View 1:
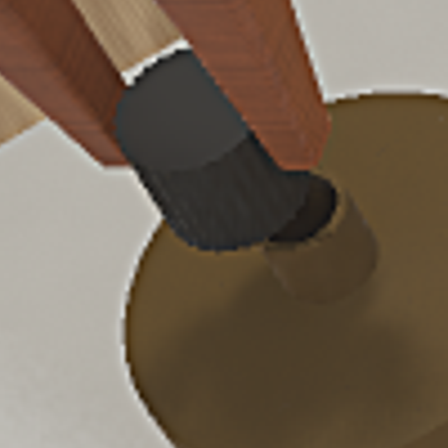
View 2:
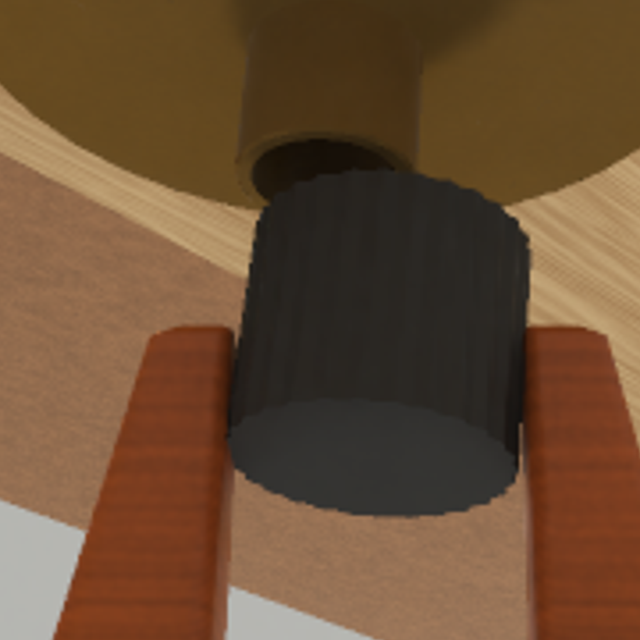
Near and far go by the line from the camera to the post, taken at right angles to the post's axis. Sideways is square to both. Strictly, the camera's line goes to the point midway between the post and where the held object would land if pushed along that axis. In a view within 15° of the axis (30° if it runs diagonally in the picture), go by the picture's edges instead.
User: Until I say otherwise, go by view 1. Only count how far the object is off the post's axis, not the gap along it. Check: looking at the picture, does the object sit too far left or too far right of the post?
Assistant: Too far left

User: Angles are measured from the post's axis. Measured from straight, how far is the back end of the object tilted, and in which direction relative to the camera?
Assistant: 2°, toward the camera

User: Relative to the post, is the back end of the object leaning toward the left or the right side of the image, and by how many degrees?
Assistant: Toward the right side, 2 degrees
